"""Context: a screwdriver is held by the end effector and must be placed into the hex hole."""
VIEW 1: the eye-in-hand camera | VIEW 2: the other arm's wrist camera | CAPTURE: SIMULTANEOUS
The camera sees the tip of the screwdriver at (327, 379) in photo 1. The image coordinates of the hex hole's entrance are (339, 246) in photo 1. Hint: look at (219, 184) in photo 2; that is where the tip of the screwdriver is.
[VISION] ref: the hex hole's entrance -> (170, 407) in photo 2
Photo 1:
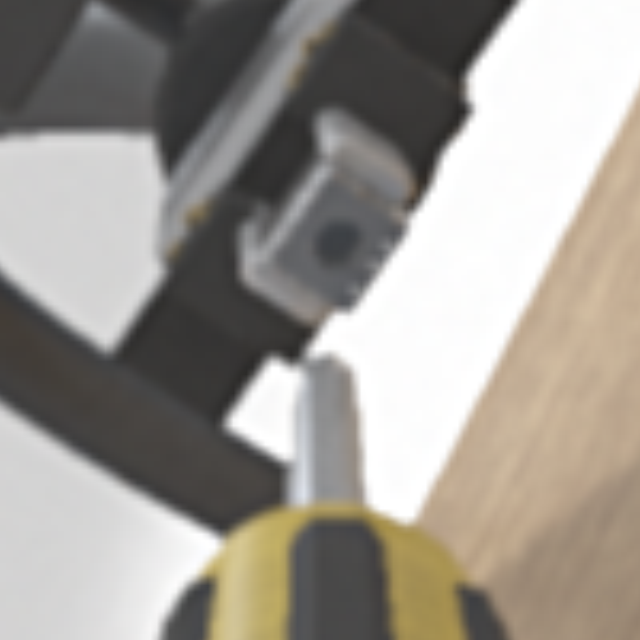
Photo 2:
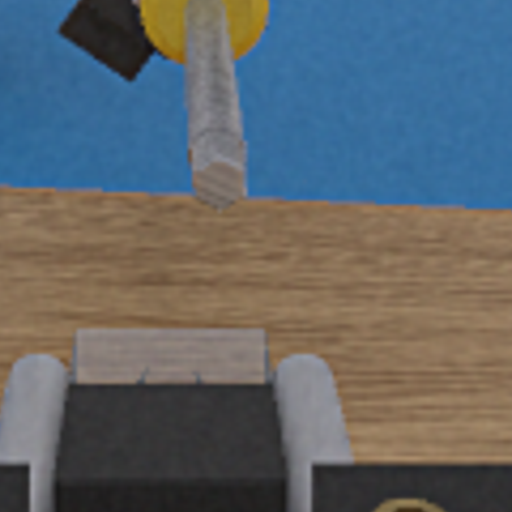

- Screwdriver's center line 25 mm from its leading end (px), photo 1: (328, 437)
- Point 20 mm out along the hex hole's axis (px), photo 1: (348, 277)
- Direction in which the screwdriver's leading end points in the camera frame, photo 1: [0.00, -0.18, 0.98]
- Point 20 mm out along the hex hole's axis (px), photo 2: (170, 308)
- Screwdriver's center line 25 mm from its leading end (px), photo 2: (213, 117)
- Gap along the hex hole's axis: 53.8 mm
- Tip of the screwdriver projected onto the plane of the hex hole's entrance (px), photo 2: (241, 393)
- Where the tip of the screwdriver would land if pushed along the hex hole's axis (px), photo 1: (307, 276)
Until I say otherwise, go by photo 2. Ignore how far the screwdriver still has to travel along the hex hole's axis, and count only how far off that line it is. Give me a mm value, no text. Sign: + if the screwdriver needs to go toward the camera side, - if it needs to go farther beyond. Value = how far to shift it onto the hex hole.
-0.9
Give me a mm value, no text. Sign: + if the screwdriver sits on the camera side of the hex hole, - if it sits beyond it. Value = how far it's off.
0.9
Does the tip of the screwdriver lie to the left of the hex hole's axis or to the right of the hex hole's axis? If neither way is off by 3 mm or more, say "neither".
Right
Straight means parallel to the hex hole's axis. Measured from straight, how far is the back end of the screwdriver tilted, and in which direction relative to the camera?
3°, toward the camera
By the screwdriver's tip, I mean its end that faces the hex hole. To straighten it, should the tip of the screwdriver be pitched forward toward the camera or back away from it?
The tip should be pitched forward toward the camera.
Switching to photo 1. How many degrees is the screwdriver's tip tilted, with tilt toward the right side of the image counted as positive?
3°
